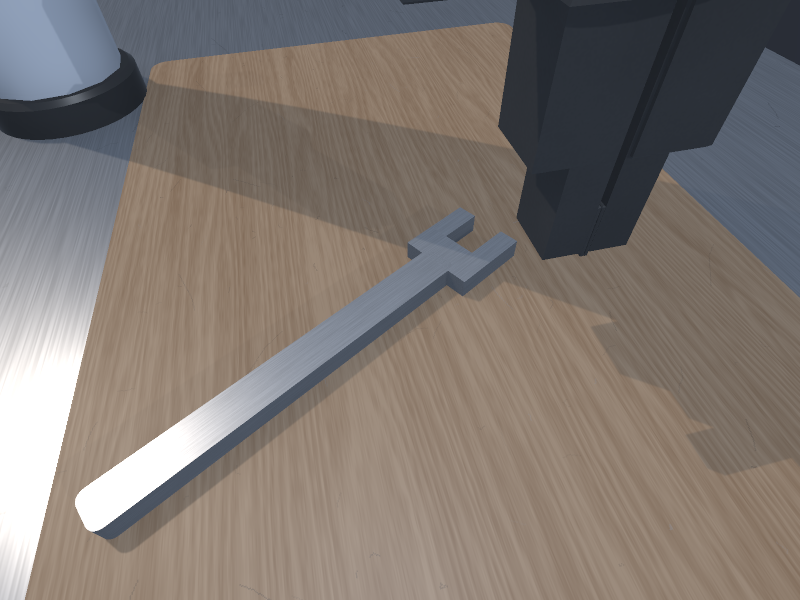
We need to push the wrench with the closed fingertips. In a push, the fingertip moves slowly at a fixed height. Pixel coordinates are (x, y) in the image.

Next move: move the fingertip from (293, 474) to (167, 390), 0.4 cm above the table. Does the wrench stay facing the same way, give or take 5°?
No.
